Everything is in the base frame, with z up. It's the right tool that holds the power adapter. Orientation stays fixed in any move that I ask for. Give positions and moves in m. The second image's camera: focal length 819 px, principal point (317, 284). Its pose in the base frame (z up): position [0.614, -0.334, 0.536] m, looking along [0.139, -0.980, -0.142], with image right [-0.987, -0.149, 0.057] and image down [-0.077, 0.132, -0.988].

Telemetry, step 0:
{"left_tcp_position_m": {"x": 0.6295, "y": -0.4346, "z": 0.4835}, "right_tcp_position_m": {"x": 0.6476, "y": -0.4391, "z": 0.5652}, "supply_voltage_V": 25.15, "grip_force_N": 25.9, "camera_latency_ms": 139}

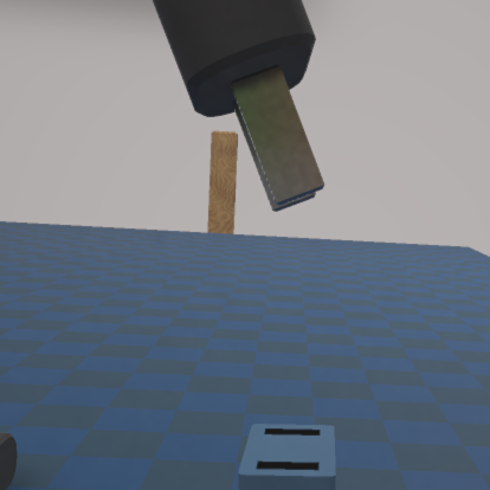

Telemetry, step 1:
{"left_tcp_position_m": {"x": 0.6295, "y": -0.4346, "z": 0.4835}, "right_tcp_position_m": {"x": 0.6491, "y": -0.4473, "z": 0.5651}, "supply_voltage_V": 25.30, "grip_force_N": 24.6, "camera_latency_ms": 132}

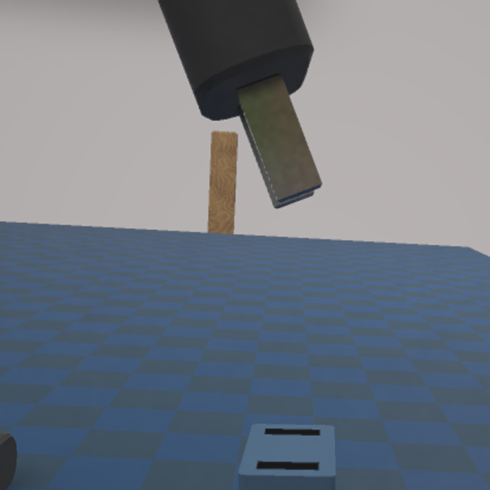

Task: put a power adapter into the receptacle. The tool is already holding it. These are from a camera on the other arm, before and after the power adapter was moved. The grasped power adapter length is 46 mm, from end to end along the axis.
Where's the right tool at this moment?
{"x": 0.6491, "y": -0.4473, "z": 0.5651}

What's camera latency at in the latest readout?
132 ms
